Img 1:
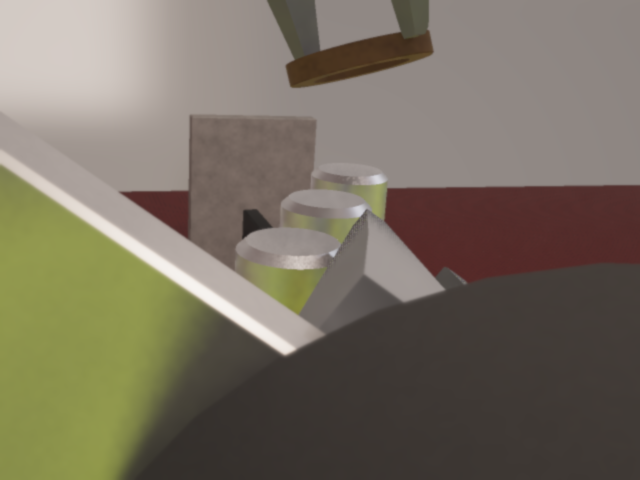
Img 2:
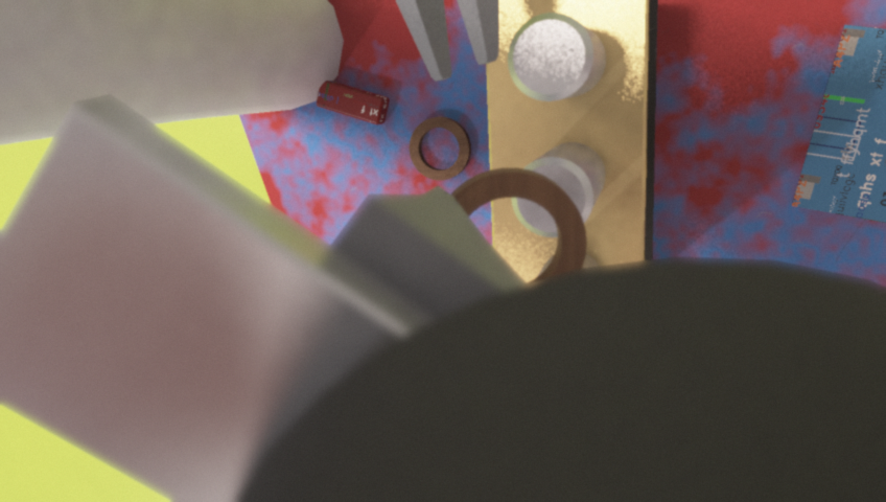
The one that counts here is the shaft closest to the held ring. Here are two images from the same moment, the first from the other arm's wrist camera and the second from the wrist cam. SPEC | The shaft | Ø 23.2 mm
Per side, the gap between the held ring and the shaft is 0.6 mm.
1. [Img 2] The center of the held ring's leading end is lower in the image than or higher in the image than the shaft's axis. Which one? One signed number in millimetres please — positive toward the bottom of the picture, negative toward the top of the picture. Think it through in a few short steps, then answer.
Leading end at [507, 240], shaft at [550, 199]
Gap along the axis ≈ 31.8 mm
Pushed straight on, it lands at [530, 214]
Its miss has a component of 16.9 px toward the bottom of the picture
Scale that way ≈ 3.47 px/mm
Offset = 16.9 / 3.47 = 4.9 mm
Final answer: 4.9
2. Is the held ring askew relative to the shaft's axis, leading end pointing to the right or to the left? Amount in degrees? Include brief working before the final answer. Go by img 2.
Leading end at [507, 240]
10 mm back along its center line: [511, 254]
If it were straight, that would be at [497, 250]
The difference has a component of 13.8 px to the right
At about 4.36 px/mm, that's 13.8 / 4.36 = 3.2 mm
Its back end leans asin(3.2 / 10) = 19° that way, so its leading end points to the left
Final answer: 19° left
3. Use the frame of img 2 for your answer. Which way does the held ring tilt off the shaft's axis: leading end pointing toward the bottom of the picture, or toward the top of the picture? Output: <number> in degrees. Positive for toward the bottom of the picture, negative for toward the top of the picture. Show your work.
Leading end at [507, 240]
10 mm back along its center line: [511, 254]
If it were straight, that would be at [497, 250]
The difference has a component of 3.5 px toward the bottom of the picture
At about 4.27 px/mm, that's 3.5 / 4.27 = 0.8 mm
Its back end leans asin(0.8 / 10) = 5° that way, so its leading end points toward the top of the picture
Final answer: -5
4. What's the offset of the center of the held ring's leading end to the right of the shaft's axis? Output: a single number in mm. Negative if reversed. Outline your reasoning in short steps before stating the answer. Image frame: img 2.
Leading end at [507, 240], shaft at [550, 199]
Gap along the axis ≈ 31.8 mm
Pushed straight on, it lands at [530, 214]
Its miss has a component of 19.1 px to the left
Scale that way ≈ 3.53 px/mm
Offset = 19.1 / 3.53 = 5.4 mm
Final answer: -5.4
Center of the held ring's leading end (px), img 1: [361, 71]
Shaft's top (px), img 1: [326, 198]
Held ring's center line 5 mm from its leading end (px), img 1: [357, 50]
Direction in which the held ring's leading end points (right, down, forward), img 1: [0.23, 0.97, 0.13]
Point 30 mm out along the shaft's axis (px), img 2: [531, 220]
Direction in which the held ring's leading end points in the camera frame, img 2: [0.00, -0.32, 0.95]
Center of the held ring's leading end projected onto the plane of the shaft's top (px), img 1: [351, 196]
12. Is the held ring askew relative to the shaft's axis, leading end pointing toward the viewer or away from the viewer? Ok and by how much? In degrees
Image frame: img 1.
9° toward
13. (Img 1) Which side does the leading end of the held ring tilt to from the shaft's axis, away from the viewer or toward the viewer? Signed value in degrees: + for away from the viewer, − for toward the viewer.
-9
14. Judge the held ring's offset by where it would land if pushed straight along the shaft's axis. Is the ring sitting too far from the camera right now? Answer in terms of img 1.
Yes
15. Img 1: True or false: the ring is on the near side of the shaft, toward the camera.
False
